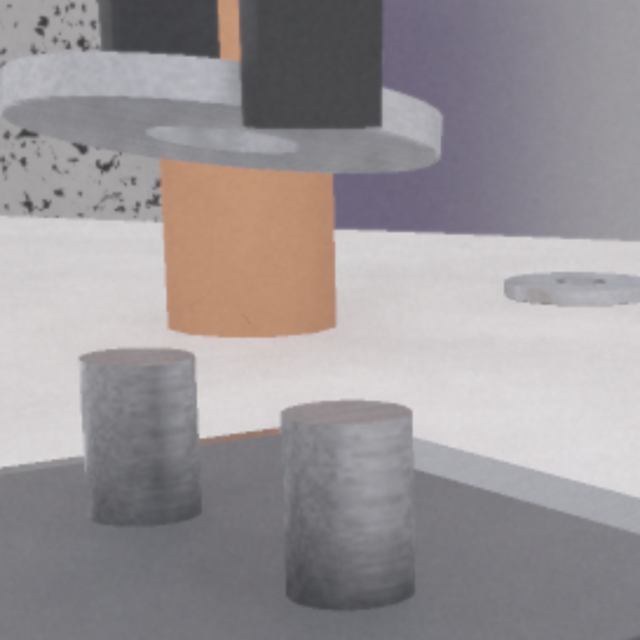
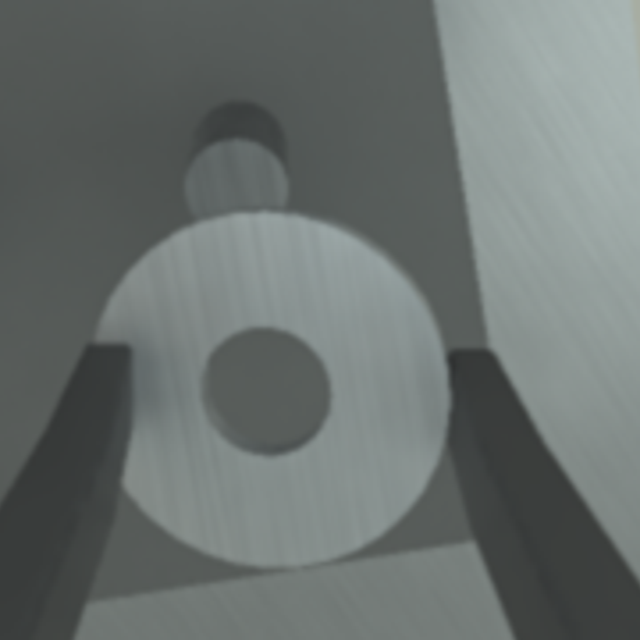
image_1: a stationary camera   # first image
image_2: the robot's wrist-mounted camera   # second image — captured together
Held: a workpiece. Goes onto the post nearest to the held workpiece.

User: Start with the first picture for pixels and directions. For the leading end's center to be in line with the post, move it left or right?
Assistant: Right

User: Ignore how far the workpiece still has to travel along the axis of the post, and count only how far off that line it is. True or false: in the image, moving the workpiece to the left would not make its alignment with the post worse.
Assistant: False

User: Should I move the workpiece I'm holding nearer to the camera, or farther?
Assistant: I should move it farther.

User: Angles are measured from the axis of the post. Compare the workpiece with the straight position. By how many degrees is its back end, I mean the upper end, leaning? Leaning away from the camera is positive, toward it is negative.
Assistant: +11°

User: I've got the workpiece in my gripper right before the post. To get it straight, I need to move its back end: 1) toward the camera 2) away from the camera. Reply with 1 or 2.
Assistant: 1
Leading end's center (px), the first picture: [225, 140]
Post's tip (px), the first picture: [346, 412]
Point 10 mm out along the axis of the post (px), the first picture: [344, 330]
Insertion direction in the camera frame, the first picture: [-0.02, 0.97, 0.24]
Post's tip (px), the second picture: [236, 188]
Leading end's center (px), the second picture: [270, 381]
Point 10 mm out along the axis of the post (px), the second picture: [234, 210]
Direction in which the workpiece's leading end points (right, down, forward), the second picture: [0.16, -0.09, 0.98]
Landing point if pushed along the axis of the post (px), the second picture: [269, 284]
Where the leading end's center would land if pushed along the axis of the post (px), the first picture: [236, 432]
